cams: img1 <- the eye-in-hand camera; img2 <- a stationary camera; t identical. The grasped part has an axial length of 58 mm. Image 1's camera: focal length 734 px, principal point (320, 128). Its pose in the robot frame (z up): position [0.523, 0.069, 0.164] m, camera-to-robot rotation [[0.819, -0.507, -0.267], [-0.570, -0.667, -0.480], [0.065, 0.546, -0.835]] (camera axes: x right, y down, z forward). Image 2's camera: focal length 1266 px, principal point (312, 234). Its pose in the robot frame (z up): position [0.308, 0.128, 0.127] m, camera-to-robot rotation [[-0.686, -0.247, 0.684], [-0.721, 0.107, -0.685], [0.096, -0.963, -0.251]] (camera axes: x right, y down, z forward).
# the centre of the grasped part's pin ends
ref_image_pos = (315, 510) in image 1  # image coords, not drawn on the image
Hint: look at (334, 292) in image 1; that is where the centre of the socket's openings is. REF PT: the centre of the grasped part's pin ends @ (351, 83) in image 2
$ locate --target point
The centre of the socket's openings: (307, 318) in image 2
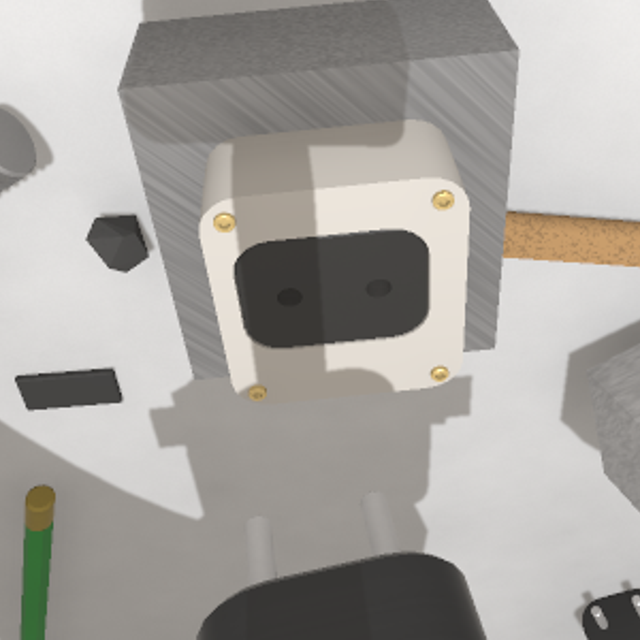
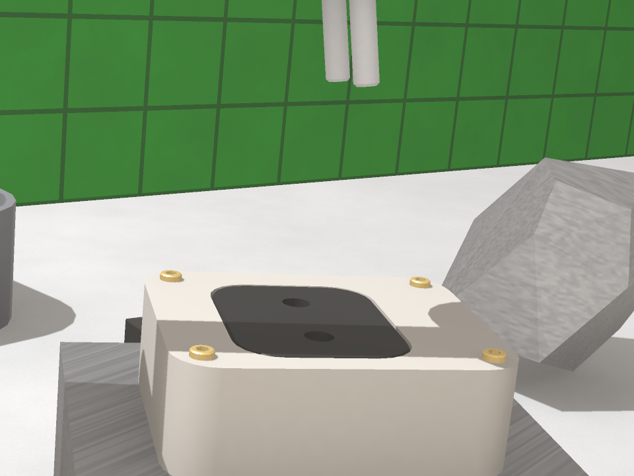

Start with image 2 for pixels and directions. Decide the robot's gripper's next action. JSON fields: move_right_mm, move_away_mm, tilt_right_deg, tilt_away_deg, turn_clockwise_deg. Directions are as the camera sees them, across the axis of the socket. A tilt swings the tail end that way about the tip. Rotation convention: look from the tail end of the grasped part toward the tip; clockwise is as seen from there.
{"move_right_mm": -3.6, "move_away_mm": 6.2, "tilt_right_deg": 9, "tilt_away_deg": -4, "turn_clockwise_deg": 0}
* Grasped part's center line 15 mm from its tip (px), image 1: (331, 602)
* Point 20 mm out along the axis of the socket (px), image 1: (342, 370)
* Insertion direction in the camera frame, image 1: [-0.07, -0.55, 0.84]
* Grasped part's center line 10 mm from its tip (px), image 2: (348, 24)
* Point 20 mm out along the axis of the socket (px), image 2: (317, 215)
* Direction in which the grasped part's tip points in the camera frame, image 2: [0.06, 0.98, 0.18]
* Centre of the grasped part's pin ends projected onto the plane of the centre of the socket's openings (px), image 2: (325, 331)
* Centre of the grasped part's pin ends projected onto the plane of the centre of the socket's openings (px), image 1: (302, 302)

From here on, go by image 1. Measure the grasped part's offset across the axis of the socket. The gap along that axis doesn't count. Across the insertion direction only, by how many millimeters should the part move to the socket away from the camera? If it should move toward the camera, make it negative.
-2.0 mm

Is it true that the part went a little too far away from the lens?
Yes
